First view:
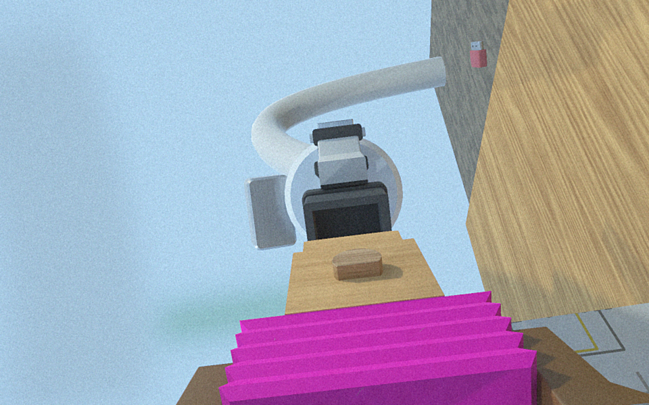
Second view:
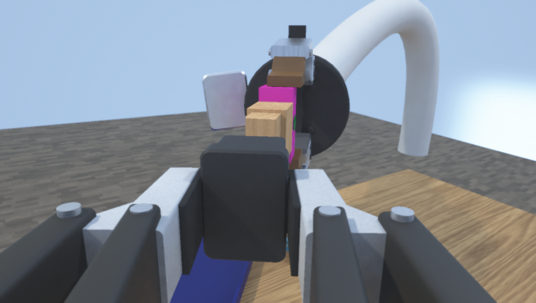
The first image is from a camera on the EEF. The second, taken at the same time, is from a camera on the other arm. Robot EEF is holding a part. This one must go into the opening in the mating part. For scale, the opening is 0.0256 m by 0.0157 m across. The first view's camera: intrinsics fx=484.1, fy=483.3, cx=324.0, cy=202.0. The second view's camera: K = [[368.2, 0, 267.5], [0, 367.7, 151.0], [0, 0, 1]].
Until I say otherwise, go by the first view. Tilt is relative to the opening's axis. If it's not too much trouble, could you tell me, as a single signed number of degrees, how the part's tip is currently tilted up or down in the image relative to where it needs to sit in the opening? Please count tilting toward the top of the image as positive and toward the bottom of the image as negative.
+6°
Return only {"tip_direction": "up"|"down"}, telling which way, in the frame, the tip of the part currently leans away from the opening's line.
{"tip_direction": "up"}
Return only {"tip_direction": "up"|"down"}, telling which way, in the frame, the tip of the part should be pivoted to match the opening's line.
{"tip_direction": "down"}
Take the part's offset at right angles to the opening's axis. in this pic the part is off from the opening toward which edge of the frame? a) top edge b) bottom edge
a
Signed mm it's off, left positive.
0.6 mm
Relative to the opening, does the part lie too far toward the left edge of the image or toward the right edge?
It lies too far toward the left edge.
